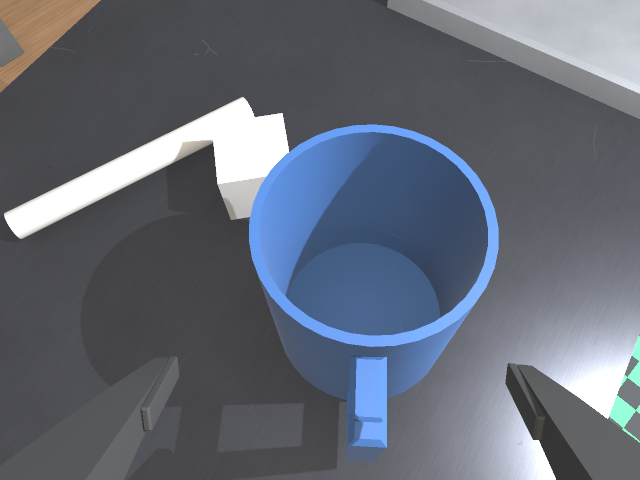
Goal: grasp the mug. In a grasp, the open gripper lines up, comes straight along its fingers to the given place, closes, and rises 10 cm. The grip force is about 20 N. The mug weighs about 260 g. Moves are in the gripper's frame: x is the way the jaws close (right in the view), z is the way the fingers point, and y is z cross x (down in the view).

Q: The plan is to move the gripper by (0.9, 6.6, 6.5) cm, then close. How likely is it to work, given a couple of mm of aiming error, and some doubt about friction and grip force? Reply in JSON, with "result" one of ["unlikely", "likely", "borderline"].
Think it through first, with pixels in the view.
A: Open fingertips: (262, 419) and (464, 424)
Their height above the table: 3.7 cm
Way in: clear.
The fingers overlap it by 2.1 cm from their tips.
Width at the pads: 1.1 cm
Once gripped, the pads press on it head-on.
Weight: about 260 g
Center of mass: (364, 298)
The pads can hold that.
Answer: {"result": "likely"}

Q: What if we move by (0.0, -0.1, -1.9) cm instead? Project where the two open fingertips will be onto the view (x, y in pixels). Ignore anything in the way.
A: (152, 412) and (532, 421)
